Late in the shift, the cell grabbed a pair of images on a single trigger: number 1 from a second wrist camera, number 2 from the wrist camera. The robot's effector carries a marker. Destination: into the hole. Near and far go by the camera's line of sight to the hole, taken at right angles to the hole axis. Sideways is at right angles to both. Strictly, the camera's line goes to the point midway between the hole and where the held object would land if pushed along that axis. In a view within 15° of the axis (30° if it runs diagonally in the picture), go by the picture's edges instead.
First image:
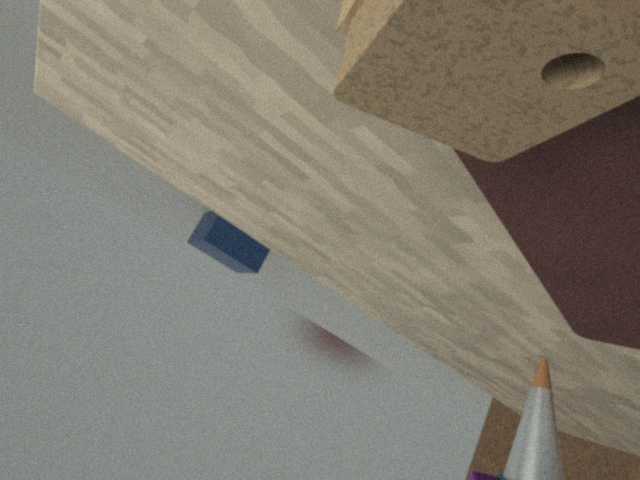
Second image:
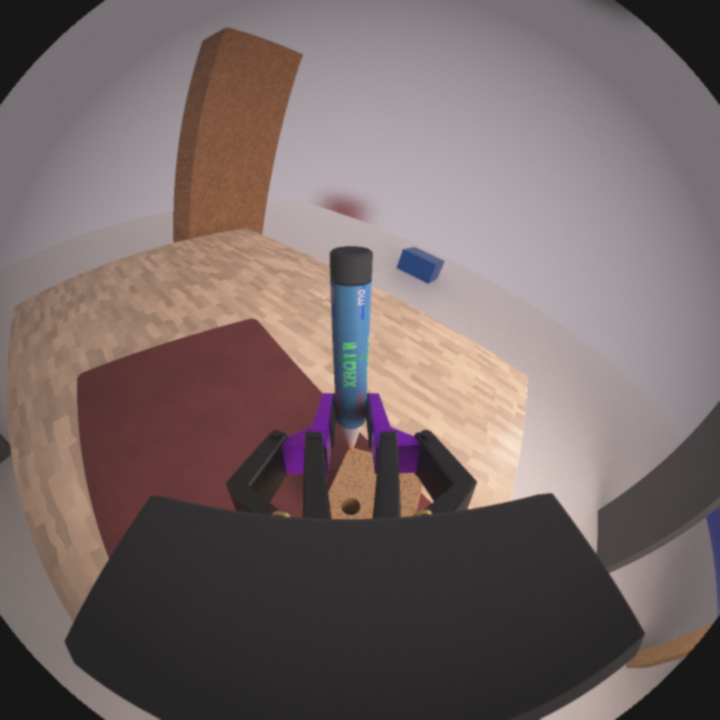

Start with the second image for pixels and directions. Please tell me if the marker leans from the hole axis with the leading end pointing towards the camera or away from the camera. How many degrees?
0°
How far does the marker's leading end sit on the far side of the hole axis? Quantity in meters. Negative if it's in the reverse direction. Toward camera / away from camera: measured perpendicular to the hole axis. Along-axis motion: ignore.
0.0006
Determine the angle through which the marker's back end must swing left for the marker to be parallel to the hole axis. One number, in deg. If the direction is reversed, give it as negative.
-1
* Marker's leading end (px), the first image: [544, 358]
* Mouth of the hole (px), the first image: [572, 71]
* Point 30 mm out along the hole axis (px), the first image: [563, 160]
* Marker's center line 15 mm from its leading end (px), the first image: [539, 418]
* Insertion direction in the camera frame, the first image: [0.22, -0.95, 0.24]
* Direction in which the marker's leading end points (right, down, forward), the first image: [0.20, -0.95, 0.24]
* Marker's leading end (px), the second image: [351, 450]
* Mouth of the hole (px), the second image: [350, 506]
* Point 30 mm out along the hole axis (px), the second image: [351, 491]
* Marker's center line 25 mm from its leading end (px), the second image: [351, 424]
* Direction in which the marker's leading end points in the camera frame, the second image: [-0.02, 0.81, 0.58]
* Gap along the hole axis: 0.0868 m
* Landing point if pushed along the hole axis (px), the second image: [350, 505]
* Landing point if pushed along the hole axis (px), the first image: [573, 73]
